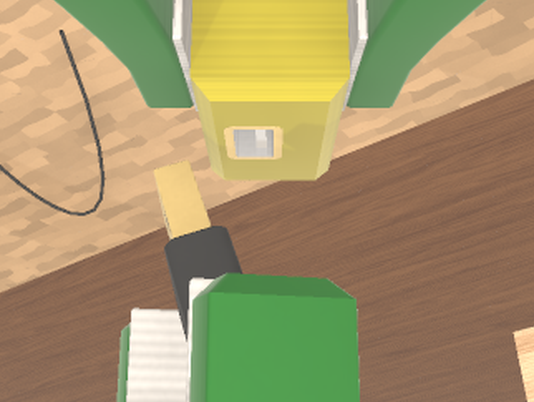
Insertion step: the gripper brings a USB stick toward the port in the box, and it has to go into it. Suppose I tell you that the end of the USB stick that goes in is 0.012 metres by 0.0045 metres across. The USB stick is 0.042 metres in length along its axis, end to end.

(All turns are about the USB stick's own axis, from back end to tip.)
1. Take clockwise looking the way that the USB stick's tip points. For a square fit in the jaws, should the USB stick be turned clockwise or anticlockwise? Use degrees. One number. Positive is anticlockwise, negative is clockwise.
-16.1
